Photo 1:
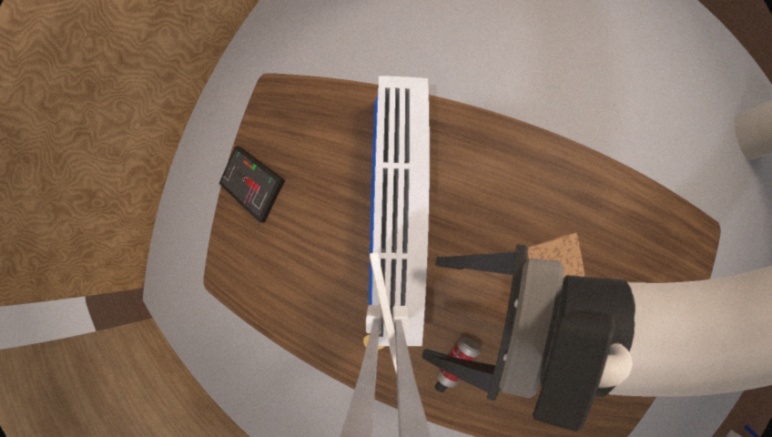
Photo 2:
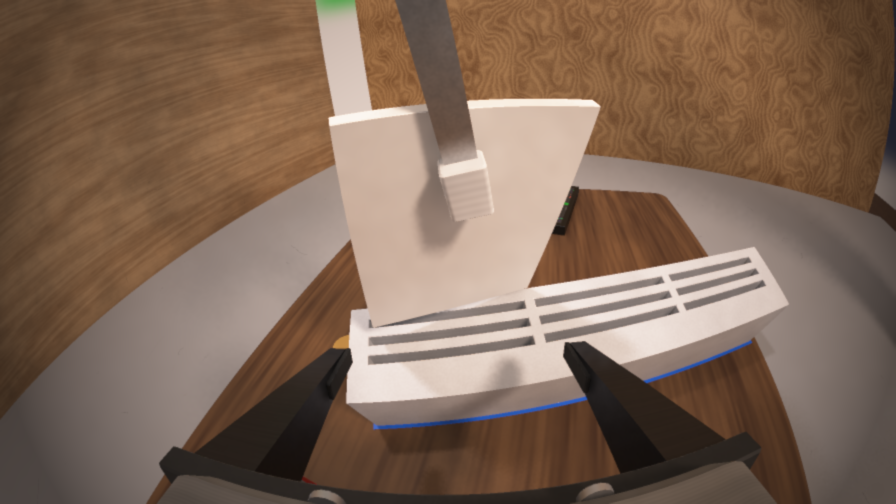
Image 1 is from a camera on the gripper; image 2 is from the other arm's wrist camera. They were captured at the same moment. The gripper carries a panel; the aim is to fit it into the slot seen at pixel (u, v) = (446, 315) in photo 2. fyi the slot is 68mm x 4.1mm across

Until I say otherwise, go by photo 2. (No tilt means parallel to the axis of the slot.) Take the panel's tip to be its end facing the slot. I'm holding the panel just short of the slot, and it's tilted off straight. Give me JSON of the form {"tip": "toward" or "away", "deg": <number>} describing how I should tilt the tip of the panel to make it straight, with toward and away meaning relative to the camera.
{"tip": "toward", "deg": 2}
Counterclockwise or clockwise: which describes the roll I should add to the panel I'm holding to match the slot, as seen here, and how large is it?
Clockwise, 13°.
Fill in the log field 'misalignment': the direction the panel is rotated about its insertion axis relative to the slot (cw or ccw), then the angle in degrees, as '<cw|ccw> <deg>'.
ccw 13
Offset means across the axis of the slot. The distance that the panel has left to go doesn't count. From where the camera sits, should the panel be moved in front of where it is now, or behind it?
in front
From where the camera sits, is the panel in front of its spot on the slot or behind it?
behind
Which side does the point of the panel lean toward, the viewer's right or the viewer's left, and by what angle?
The viewer's left, 9°
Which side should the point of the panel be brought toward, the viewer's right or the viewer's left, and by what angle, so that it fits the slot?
The viewer's right, 9°
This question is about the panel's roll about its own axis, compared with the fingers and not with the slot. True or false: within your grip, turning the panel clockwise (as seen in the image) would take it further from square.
False
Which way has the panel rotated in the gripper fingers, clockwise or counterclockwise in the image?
Counterclockwise
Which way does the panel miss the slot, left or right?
right
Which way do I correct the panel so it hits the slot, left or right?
left
